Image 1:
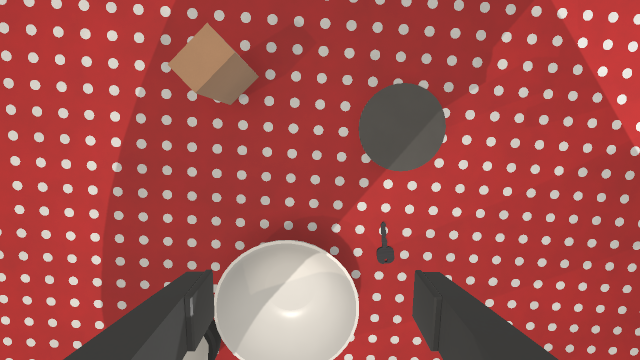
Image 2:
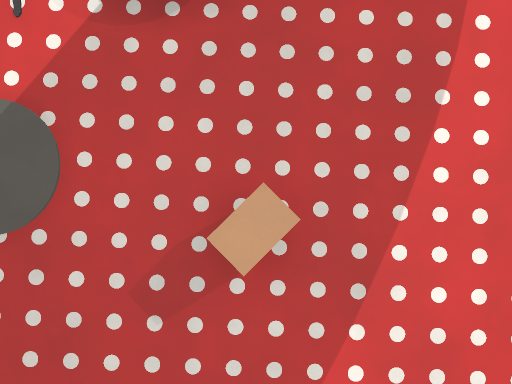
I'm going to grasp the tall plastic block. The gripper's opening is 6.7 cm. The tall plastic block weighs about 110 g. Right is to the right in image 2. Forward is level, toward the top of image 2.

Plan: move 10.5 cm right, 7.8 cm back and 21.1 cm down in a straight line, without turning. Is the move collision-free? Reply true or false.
true
